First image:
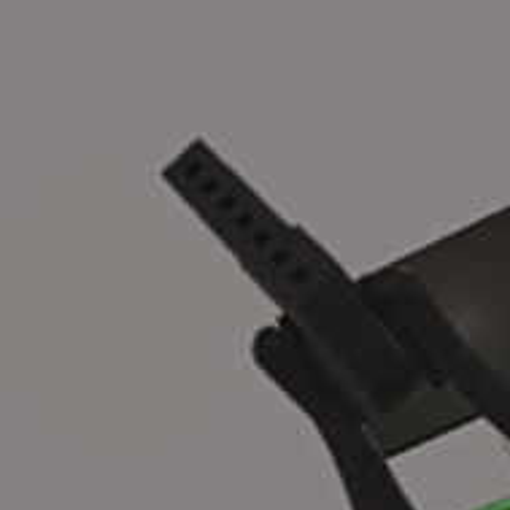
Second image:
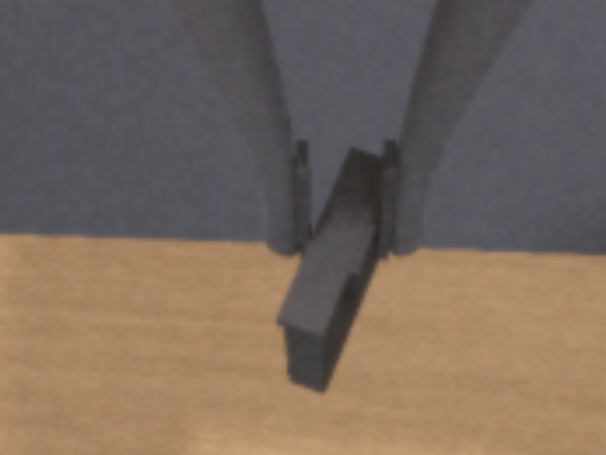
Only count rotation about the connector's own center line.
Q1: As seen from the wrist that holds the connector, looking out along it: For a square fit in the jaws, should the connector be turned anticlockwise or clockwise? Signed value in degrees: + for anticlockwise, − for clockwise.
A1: 21
